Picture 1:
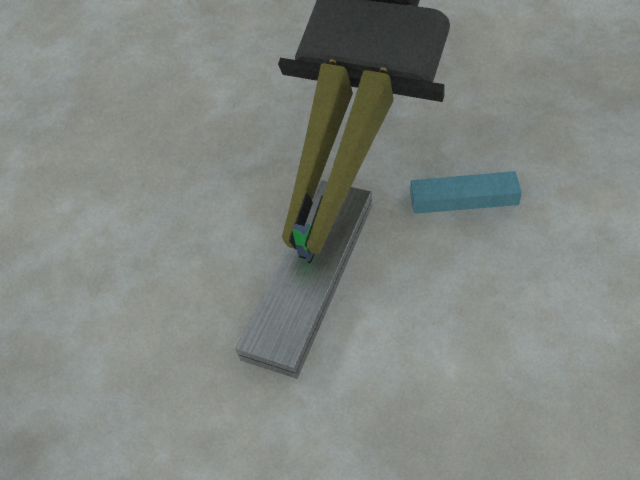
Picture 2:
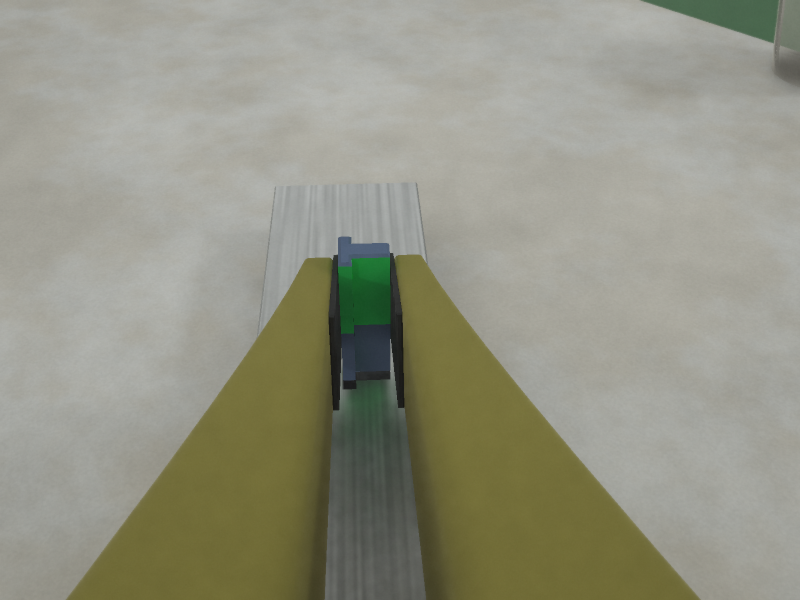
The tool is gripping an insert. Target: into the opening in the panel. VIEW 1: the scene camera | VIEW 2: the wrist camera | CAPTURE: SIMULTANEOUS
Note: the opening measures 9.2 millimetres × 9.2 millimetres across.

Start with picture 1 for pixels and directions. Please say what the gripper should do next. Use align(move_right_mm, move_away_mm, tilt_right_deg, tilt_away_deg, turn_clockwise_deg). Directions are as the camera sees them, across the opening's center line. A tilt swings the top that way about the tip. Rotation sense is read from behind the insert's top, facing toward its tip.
align(0.1, 0.0, 0, 0, 0)
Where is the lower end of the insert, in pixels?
(305, 254)
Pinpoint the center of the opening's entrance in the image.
(306, 256)
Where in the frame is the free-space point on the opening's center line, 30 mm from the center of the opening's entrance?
(300, 226)
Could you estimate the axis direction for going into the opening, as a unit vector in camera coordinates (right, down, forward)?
[0.09, 0.60, 0.79]
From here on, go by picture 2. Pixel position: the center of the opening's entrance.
(366, 372)
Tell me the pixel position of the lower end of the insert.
(366, 365)
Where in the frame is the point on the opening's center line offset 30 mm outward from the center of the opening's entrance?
(362, 241)
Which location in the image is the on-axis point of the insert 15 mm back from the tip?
(365, 303)
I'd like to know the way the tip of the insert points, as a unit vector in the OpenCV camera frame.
[-0.01, 0.79, 0.61]
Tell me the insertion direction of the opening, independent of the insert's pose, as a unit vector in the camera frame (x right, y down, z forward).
[0.00, 0.79, 0.61]
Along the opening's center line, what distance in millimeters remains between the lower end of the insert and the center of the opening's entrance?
1.6 mm
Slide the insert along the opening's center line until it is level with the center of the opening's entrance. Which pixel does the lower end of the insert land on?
(366, 372)
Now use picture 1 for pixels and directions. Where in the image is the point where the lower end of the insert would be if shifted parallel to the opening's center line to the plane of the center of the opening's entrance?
(306, 256)
